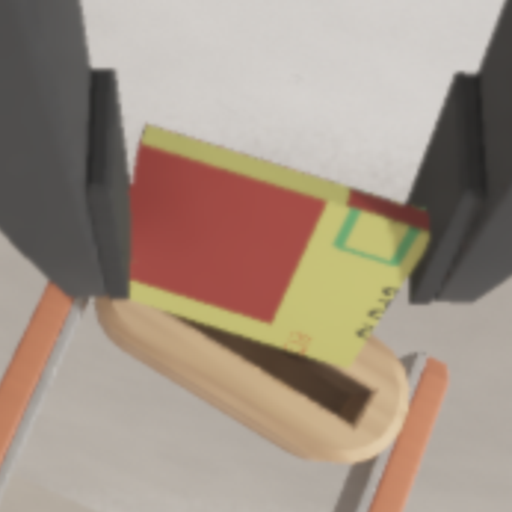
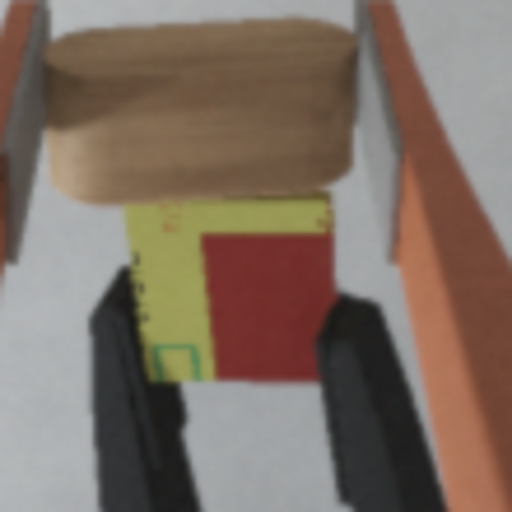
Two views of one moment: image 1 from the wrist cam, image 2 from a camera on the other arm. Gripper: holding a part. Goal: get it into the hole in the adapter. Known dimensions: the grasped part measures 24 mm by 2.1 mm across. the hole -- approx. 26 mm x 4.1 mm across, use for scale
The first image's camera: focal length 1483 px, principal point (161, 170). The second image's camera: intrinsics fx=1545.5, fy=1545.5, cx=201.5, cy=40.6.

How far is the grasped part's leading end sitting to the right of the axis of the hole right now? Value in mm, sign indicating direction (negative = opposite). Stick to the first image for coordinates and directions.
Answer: -2.1

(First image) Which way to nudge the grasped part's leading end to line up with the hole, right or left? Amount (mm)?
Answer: Right, 2.1 mm

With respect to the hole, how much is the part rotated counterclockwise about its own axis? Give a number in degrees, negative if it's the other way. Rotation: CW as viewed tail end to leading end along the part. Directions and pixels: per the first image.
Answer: 13

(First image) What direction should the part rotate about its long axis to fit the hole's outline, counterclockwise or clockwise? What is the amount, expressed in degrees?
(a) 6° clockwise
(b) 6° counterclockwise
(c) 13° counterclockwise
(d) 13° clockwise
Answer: d

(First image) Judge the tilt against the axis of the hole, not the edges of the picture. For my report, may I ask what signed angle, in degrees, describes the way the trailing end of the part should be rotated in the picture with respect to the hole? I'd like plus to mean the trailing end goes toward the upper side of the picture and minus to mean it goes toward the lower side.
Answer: -16°

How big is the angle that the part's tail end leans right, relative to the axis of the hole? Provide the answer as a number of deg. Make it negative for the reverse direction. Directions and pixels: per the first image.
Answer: 2

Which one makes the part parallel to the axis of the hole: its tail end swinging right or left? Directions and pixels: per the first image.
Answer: Left

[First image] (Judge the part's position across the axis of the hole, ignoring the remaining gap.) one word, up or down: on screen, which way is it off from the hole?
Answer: up

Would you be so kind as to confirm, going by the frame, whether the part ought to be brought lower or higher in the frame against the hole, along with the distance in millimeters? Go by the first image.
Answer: Lower, 1.5 mm

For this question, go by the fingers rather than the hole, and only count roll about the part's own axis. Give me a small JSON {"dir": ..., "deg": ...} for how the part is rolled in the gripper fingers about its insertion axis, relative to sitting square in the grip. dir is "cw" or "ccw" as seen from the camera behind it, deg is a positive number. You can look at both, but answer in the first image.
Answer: {"dir": "cw", "deg": 15}

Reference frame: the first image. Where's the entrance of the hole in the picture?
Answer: (250, 339)

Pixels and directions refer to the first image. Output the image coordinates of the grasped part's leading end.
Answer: (232, 322)

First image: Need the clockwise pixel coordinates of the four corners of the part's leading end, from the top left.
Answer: (117, 275), (353, 349), (348, 369), (111, 294)

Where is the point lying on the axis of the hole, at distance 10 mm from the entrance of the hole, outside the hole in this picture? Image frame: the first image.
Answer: (263, 331)

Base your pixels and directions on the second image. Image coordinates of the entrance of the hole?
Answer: (204, 177)

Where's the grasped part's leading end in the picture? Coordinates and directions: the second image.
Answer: (226, 195)

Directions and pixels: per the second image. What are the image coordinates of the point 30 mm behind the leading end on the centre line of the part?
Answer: (242, 366)

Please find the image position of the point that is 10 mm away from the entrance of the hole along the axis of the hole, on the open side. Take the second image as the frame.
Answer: (204, 254)

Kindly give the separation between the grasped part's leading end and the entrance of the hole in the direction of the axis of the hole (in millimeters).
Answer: 2.6 mm

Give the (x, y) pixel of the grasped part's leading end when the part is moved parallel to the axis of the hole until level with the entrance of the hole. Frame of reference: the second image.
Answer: (226, 175)

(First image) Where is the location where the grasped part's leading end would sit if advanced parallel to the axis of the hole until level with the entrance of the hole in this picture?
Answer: (229, 324)
